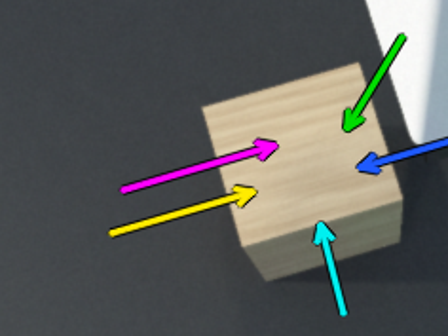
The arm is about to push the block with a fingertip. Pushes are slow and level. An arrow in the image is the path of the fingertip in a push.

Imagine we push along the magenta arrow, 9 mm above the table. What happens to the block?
It slides, and turns clockwise by about 20° (seen from above).
